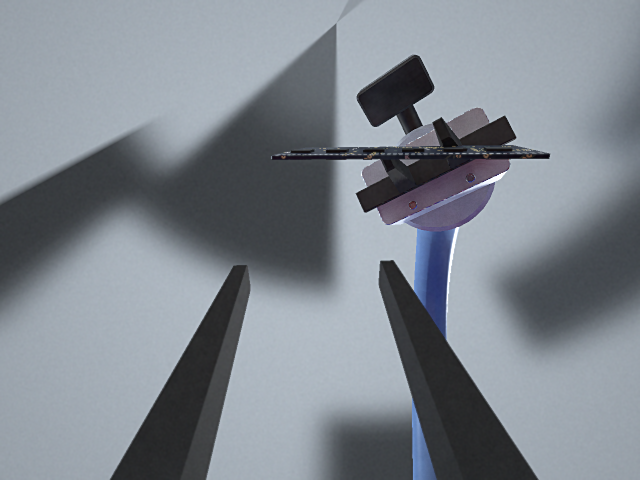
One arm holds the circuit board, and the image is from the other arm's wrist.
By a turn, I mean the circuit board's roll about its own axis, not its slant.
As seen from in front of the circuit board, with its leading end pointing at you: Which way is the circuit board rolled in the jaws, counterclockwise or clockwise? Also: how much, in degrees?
Clockwise, 29°
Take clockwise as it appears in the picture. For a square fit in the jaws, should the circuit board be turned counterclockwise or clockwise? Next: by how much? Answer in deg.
Counterclockwise, 29°
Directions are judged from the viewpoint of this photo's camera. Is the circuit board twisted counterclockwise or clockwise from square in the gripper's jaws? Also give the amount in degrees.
Clockwise, 29°
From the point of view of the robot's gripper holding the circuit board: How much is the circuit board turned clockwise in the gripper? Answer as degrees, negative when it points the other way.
-29
